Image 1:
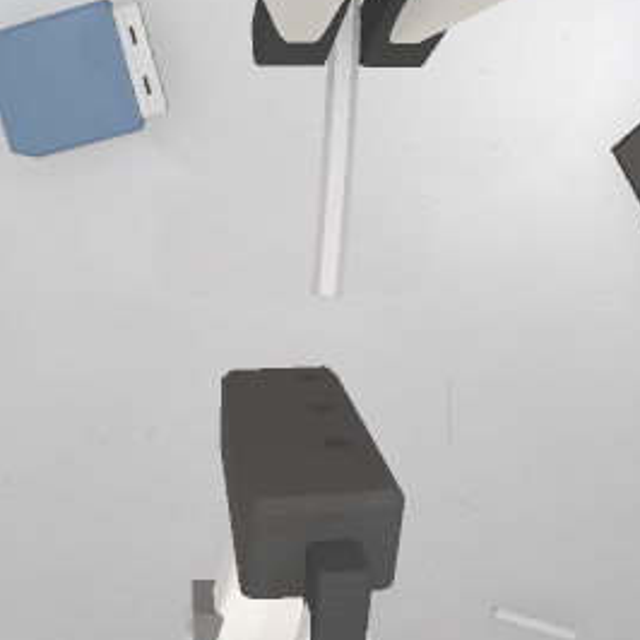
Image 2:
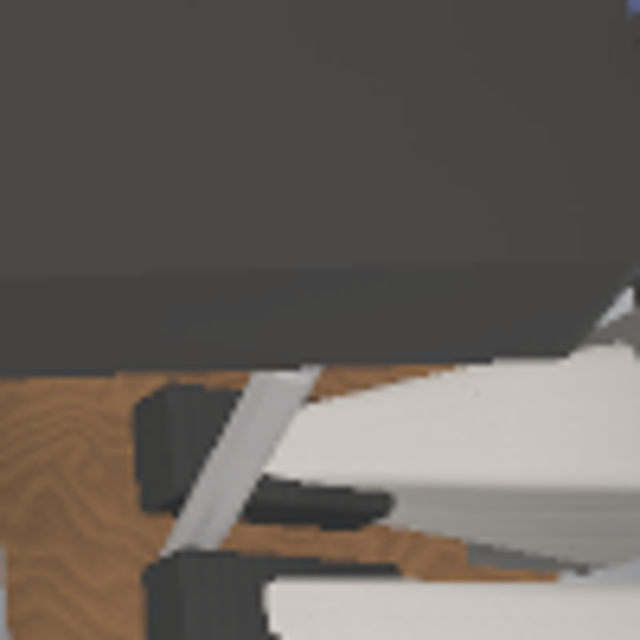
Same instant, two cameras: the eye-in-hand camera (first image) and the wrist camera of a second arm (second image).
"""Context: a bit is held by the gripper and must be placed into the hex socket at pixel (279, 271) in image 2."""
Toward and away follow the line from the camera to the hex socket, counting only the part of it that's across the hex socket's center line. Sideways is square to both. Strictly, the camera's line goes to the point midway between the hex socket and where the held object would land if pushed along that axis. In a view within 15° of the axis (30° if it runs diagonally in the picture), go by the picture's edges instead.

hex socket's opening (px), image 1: [338, 441]
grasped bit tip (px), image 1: [326, 294]
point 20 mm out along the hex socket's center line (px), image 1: [345, 316]
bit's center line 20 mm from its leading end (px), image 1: [338, 145]
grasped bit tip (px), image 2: [295, 355]
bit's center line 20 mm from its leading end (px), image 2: [236, 465]
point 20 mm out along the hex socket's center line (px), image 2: [232, 390]
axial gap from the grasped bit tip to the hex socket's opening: 24.9 mm
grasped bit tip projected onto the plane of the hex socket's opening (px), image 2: [364, 202]
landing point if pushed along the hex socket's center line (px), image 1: [318, 459]
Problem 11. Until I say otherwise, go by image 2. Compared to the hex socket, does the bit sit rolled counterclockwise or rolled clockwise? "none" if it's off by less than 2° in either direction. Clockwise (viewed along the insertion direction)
counterclockwise
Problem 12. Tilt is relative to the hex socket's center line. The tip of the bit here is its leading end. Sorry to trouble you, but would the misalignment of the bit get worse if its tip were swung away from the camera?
Yes
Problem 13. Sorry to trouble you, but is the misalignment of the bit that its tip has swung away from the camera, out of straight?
Yes
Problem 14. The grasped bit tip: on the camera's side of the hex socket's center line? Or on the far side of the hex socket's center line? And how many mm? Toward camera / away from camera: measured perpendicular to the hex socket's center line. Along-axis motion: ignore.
6.1 mm to the far side
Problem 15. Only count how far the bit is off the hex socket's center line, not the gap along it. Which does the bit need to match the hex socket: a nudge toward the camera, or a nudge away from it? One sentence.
It needs a nudge toward the camera.
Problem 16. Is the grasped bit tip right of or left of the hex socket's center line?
right
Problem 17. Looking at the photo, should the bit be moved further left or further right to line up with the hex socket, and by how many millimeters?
Further left, 2.9 mm
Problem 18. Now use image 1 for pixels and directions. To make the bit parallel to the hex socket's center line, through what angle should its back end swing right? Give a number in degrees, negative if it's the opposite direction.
-3
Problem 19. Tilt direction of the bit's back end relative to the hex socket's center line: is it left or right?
right
